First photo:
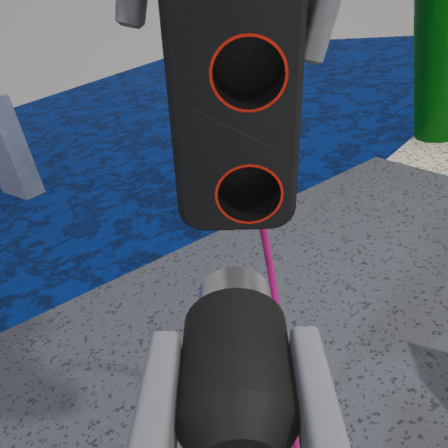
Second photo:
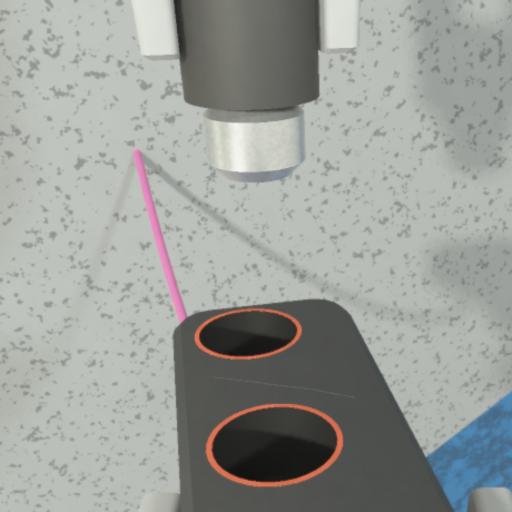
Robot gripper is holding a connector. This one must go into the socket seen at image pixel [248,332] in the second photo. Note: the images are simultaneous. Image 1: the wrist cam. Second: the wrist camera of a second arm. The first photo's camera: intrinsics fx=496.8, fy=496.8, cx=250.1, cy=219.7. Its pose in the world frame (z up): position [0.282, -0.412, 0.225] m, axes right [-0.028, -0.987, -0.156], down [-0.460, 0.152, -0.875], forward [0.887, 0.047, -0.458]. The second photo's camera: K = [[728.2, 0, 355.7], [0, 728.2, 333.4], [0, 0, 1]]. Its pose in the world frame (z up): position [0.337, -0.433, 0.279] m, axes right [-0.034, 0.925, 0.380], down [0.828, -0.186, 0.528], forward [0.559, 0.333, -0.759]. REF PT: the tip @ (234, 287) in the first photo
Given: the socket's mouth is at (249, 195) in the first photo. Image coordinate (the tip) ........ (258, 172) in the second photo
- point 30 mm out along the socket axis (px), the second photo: (235, 179)
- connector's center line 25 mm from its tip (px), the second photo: (247, 30)

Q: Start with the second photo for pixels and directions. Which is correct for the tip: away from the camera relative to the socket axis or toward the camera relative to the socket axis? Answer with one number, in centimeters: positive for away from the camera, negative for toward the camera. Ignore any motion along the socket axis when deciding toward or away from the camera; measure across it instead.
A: 1.2
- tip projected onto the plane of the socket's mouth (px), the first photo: (232, 227)
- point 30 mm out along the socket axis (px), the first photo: (254, 257)
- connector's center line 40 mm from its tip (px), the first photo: (237, 423)

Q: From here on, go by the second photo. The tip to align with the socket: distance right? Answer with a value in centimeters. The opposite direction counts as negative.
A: -0.4

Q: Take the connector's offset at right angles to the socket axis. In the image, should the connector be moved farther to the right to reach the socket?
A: No
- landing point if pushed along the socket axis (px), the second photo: (267, 304)
